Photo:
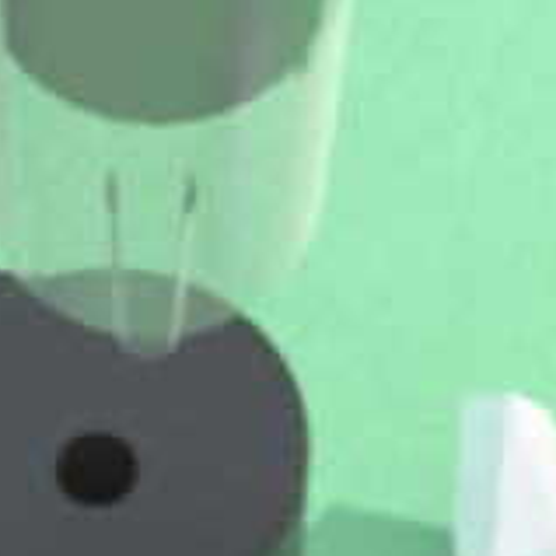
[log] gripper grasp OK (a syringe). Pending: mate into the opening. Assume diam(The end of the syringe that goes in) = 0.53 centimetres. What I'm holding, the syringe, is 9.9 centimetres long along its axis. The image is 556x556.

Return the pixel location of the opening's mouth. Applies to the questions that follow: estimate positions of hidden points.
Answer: (96, 469)

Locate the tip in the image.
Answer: (147, 326)

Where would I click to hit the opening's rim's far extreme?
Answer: (95, 431)

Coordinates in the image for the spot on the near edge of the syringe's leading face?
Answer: (148, 357)

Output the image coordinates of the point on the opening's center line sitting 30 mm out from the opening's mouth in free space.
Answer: (87, 219)

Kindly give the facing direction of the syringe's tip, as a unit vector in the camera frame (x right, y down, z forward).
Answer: [-0.02, 0.54, 0.84]

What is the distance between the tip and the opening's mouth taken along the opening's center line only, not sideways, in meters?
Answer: 0.0138 m

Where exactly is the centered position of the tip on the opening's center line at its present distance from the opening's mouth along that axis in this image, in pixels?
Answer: (92, 361)

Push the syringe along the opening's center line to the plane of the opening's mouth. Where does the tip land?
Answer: (149, 434)

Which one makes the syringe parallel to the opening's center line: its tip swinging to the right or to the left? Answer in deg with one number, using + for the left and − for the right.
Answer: -1

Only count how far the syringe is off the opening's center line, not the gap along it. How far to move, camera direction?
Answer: 2.4 mm toward the camera.

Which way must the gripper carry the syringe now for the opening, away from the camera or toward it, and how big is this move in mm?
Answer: Toward the camera, 2.4 mm.

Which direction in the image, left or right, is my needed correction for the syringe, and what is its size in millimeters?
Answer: Left, 3.6 mm

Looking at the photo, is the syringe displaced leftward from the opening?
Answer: No

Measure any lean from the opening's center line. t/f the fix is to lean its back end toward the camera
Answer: false

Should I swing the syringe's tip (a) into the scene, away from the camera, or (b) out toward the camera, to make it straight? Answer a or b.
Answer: b
